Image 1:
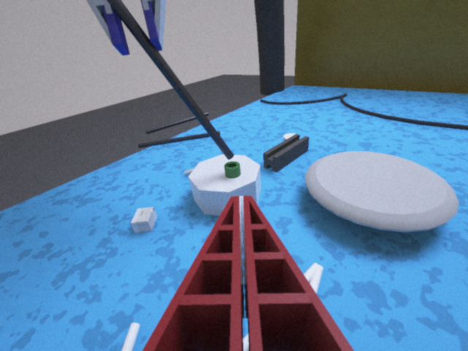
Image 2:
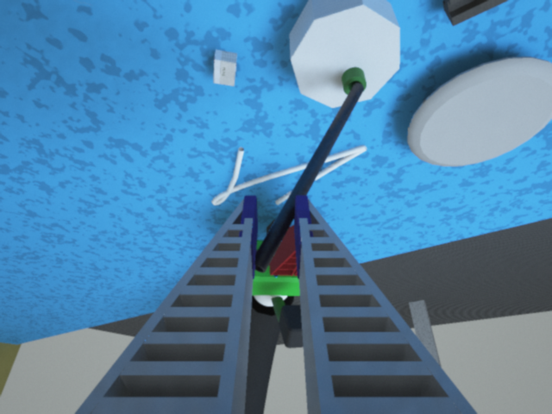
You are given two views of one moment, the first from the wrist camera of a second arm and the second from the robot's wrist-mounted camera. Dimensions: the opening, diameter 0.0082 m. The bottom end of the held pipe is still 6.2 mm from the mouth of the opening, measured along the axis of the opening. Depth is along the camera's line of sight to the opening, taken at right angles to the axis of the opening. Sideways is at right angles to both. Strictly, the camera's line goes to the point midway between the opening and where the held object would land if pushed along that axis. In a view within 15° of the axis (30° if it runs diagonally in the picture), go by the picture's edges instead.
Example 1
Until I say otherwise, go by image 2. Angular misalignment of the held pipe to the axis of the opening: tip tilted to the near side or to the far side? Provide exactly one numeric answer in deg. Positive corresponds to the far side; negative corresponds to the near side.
11
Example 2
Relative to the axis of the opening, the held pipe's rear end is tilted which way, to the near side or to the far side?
Near side
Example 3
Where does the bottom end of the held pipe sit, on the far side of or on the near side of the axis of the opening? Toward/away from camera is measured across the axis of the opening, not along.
Near side
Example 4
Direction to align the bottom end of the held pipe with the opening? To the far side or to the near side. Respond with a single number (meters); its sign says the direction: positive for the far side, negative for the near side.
0.0033
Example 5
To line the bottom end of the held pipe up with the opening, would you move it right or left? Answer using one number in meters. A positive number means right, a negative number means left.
-0.0018
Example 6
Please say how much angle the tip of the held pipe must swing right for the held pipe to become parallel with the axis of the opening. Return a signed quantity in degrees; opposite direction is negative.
-24
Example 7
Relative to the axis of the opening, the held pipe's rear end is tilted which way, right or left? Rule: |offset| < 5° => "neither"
Left
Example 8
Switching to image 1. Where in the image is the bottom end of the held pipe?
[230, 156]
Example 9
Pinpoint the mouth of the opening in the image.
[231, 164]
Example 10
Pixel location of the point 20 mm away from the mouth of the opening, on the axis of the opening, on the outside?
[229, 144]
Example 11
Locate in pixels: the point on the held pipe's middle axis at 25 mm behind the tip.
[215, 136]
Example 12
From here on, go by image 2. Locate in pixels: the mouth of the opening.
[354, 87]
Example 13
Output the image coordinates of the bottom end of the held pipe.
[358, 88]
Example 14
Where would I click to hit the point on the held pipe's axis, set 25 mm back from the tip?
[344, 112]
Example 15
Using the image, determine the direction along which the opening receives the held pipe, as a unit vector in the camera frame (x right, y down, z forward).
[0.00, -0.84, 0.54]
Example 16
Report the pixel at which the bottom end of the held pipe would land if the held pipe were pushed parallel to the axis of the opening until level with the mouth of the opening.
[356, 81]
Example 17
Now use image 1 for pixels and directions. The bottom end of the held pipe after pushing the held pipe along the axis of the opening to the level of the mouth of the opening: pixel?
[231, 162]
